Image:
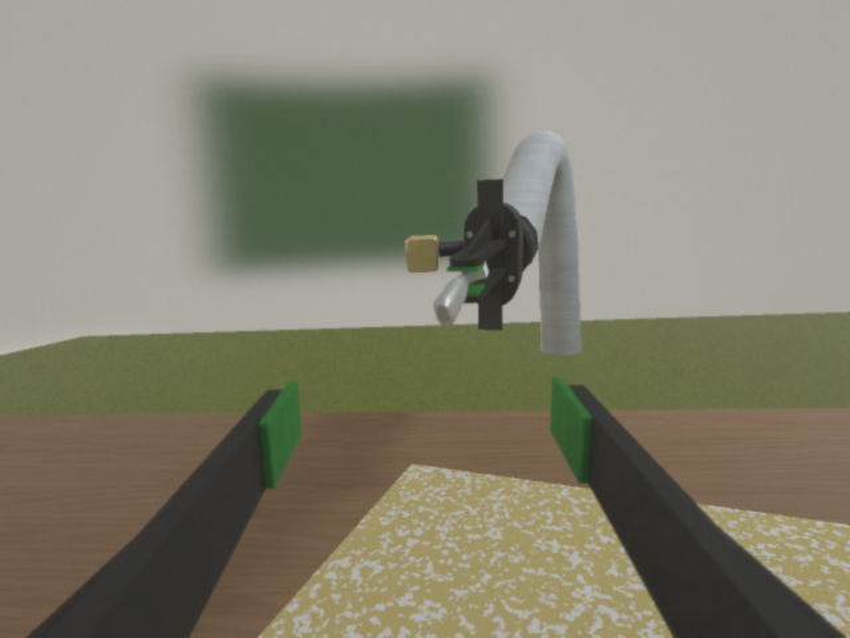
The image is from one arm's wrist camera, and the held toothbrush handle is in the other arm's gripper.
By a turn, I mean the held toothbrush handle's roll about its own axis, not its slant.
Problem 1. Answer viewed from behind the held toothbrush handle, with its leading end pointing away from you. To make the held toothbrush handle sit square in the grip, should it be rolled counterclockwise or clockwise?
Counterclockwise
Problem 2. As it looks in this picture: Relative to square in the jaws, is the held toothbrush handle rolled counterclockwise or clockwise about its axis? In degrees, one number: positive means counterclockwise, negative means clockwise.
16
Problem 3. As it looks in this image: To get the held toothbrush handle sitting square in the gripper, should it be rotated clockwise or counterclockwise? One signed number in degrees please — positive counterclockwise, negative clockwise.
-16
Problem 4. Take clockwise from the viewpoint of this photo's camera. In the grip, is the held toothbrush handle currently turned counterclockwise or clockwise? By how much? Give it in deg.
Counterclockwise, 16°
